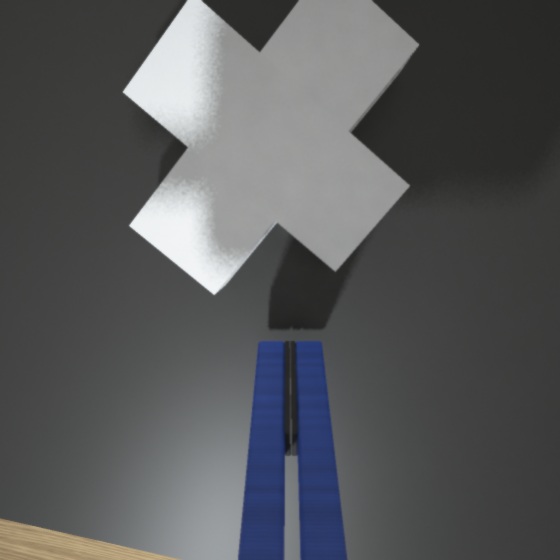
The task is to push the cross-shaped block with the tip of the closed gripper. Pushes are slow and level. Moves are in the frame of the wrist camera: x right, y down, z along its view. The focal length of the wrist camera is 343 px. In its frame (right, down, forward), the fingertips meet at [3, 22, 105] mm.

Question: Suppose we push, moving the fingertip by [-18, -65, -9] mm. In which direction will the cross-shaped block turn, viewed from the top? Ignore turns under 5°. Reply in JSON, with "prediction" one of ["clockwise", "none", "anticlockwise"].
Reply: {"prediction": "clockwise"}

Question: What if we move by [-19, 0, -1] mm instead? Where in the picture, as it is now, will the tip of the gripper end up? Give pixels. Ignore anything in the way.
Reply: [227, 353]
